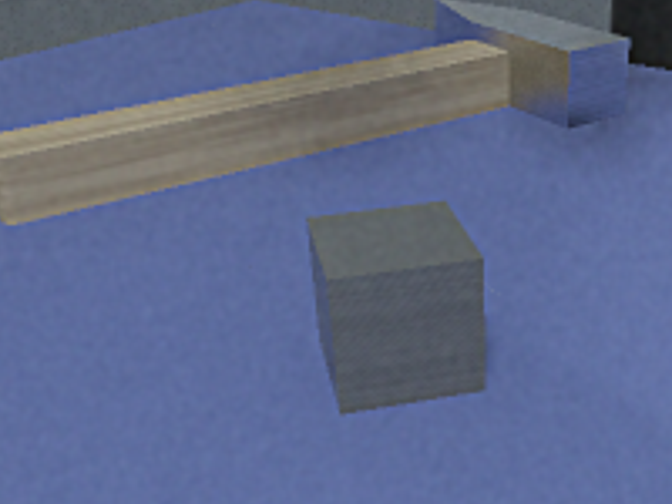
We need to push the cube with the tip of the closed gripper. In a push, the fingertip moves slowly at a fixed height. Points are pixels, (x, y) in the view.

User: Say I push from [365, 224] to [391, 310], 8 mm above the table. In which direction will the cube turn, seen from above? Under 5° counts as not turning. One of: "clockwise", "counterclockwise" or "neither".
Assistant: neither
